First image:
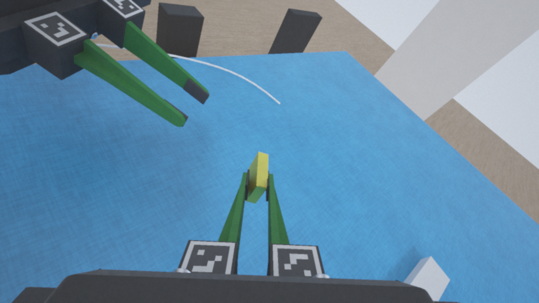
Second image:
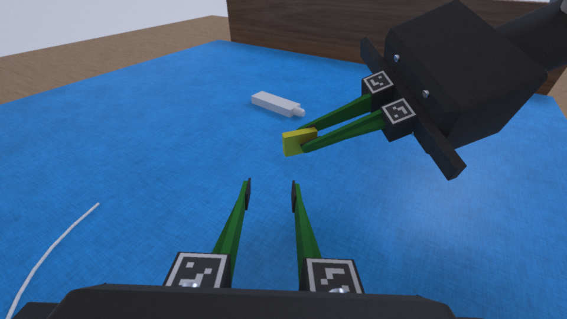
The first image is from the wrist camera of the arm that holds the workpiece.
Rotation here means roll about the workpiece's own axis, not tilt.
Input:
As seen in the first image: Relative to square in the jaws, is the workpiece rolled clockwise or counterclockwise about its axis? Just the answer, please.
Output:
clockwise
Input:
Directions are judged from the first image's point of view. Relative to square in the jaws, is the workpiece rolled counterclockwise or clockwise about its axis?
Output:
clockwise
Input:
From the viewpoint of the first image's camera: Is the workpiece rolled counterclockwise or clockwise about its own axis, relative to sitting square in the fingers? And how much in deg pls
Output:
clockwise, 20°
